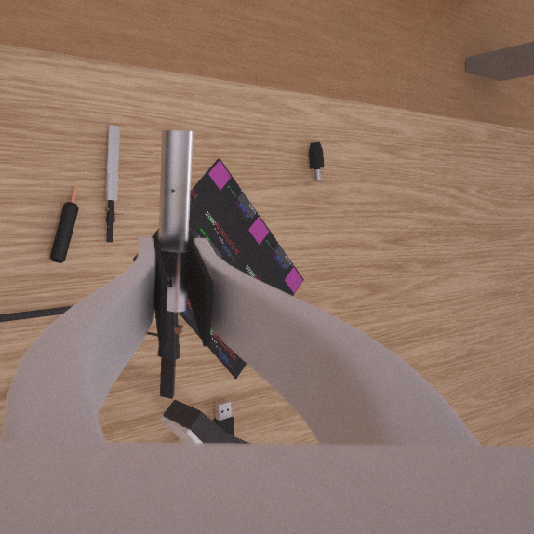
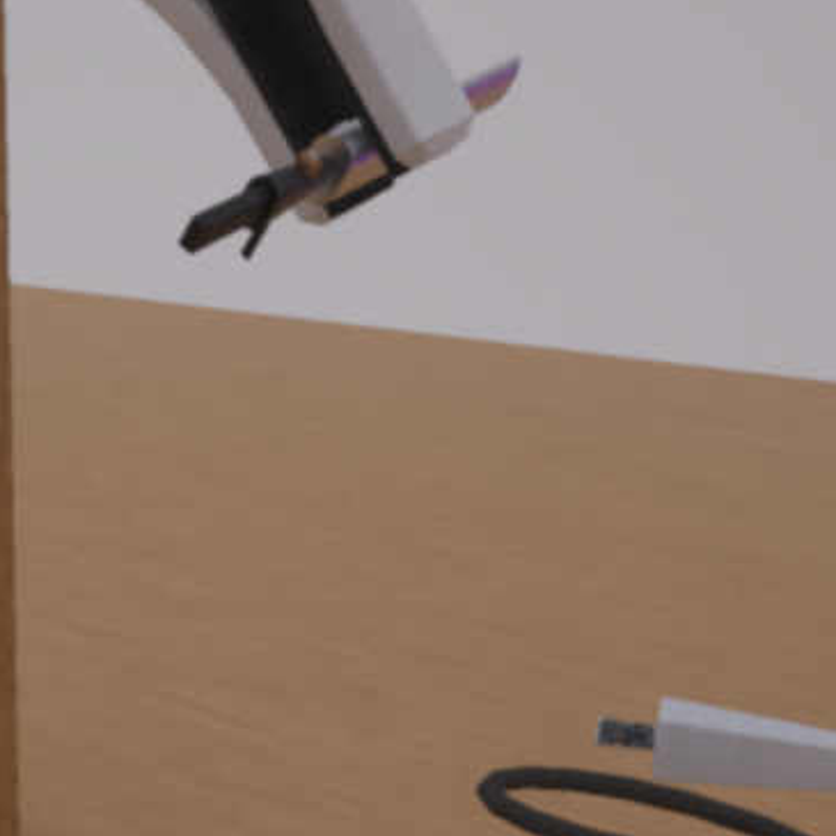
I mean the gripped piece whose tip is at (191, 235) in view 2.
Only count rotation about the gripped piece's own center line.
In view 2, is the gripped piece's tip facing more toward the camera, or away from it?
Toward
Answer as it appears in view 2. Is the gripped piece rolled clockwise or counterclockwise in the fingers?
Counterclockwise
